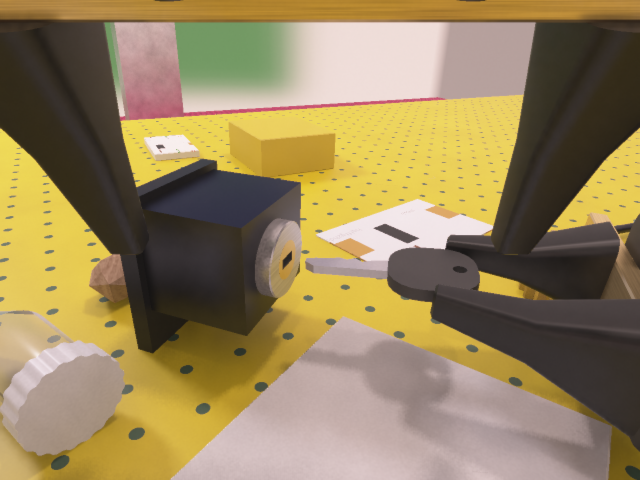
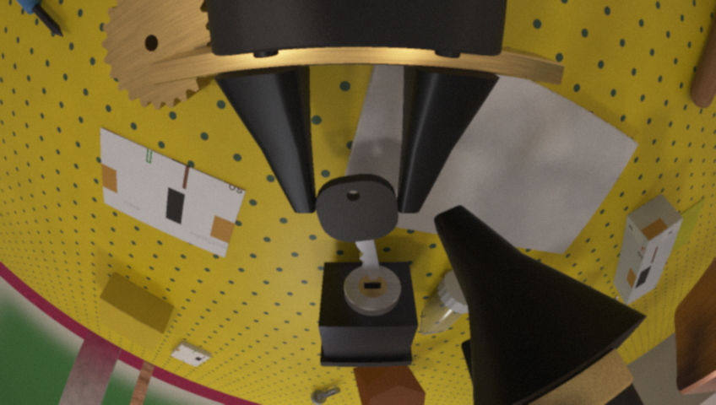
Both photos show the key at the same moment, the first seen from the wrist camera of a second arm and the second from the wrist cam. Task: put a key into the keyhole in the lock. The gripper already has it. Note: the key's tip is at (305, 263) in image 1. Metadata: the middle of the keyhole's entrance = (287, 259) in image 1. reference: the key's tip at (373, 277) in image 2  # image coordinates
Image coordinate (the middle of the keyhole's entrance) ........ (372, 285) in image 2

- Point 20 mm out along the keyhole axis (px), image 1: (349, 272)
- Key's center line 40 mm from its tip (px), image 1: (441, 273)
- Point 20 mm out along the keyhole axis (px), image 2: (374, 254)
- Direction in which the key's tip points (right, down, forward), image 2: [0.17, 0.74, 0.64]
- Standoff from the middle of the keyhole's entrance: 0.0062 m
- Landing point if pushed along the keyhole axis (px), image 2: (372, 285)
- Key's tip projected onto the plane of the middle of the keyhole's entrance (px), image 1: (287, 259)
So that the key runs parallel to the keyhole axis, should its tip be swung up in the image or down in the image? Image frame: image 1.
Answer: Up
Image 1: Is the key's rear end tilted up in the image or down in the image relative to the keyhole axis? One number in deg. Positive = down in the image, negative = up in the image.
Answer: -7.3
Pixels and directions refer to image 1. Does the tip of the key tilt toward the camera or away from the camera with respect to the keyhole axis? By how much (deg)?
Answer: Toward, 7.2°
